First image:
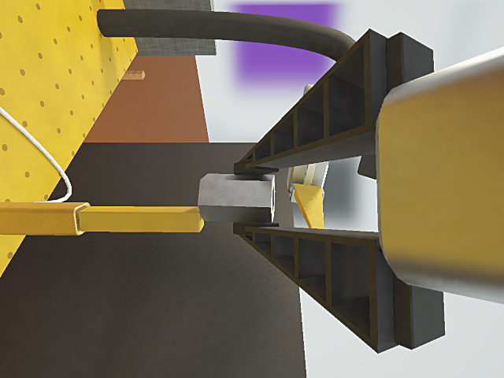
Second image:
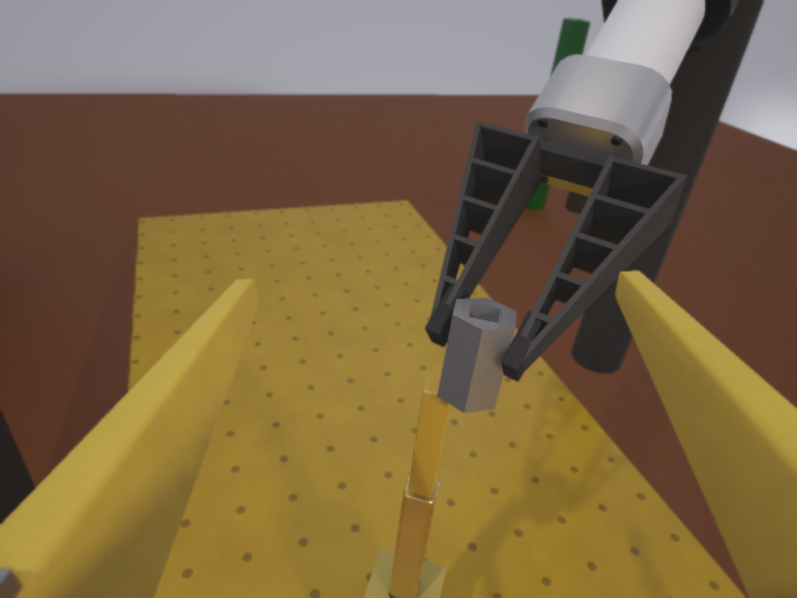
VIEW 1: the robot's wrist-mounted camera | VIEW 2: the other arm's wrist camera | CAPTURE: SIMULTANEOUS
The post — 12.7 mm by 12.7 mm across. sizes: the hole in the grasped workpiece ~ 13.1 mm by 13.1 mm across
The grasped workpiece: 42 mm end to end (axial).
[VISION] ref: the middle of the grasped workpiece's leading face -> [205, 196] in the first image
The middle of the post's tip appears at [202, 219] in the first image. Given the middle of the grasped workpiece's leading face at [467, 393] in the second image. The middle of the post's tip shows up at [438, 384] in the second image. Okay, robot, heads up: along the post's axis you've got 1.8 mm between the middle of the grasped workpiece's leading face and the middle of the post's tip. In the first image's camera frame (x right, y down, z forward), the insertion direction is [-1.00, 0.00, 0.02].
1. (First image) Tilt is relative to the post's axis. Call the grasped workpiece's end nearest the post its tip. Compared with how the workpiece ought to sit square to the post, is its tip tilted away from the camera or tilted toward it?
Away from the camera

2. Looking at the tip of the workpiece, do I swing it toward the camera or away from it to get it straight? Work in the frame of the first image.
Toward

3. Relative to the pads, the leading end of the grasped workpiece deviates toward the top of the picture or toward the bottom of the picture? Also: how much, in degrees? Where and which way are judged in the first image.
1.8° up

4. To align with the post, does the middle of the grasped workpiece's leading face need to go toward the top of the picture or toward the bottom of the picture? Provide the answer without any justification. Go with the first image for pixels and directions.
Down
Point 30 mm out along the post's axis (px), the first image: [250, 219]
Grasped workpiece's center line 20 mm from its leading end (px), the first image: [237, 197]
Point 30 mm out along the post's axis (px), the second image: [447, 333]
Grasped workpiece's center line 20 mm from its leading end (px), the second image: [475, 356]
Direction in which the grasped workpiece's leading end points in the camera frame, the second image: [-0.12, 0.88, 0.46]
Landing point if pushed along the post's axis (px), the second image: [466, 396]
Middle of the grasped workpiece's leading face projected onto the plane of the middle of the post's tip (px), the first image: [202, 196]

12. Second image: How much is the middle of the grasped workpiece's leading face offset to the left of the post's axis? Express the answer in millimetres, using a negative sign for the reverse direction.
-13

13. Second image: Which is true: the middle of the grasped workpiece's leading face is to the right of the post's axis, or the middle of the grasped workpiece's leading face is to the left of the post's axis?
Right

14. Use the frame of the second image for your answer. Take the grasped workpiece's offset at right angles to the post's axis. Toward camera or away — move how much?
4 mm away from the camera.

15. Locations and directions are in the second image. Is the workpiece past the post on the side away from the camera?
No
